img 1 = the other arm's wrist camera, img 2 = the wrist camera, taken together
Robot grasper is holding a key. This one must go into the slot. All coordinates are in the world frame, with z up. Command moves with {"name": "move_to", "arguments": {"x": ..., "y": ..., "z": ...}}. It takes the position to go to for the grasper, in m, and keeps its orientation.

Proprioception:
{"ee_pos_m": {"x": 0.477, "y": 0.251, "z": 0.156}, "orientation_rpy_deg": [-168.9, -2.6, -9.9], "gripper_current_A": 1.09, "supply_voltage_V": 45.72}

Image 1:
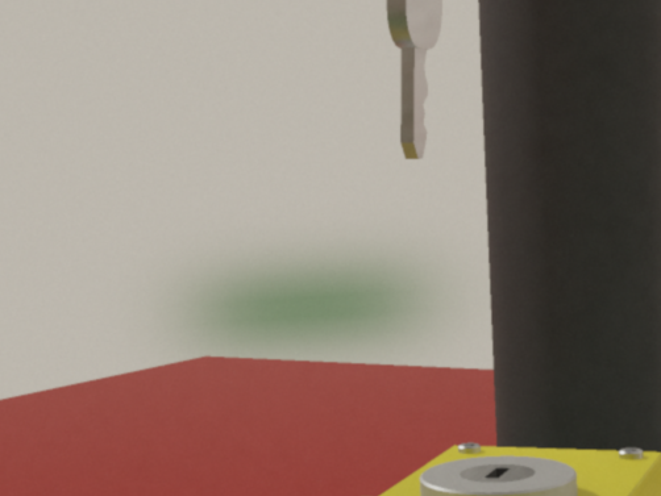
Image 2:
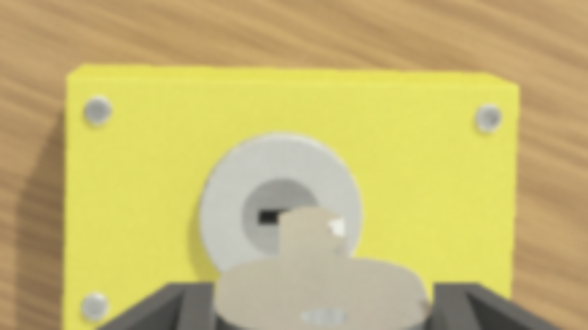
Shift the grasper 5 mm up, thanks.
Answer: {"name": "move_to", "arguments": {"x": 0.477, "y": 0.251, "z": 0.161}}
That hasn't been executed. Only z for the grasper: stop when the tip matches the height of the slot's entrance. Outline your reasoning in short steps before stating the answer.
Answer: Now at {"x": 0.477, "y": 0.251, "z": 0.156}
Move by {"x": 0.000, "y": 0.000, "z": -0.057}
x: 0.477 + 0.000 = 0.477
y: 0.251 + 0.000 = 0.251
z: 0.156 - 0.057 = 0.099
Answer: {"name": "move_to", "arguments": {"x": 0.477, "y": 0.251, "z": 0.099}}
